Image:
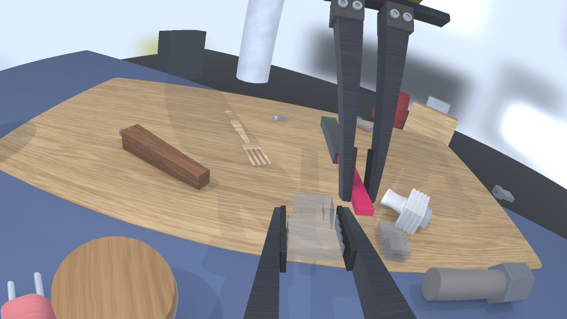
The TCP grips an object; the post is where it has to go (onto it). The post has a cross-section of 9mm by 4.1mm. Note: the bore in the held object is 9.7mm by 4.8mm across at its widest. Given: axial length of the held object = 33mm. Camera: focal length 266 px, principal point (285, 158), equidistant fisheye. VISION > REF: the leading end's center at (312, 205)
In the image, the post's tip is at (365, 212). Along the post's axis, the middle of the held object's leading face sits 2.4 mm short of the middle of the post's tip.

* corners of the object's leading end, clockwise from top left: (293, 192), (331, 194), (329, 216), (292, 215)
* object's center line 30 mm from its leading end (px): (314, 249)
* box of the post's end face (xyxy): [355, 208, 374, 216]
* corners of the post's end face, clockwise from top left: (357, 208), (374, 209), (372, 216), (355, 215)
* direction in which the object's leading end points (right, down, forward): [0.05, -0.39, 0.92]
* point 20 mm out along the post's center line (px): (375, 238)
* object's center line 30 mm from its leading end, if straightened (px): (316, 250)
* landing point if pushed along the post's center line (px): (311, 202)
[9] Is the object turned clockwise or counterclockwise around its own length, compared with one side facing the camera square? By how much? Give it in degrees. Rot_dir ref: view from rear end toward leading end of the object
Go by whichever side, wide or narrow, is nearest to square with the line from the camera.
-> clockwise, 7°
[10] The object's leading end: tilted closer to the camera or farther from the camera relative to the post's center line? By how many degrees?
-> farther, 1°
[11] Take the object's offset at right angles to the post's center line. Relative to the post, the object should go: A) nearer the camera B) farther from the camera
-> B
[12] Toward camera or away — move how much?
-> 13.5 mm away from the camera.
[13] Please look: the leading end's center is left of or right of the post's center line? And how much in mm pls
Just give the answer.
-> left, 23.4 mm
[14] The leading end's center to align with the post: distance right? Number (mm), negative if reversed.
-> 23.4
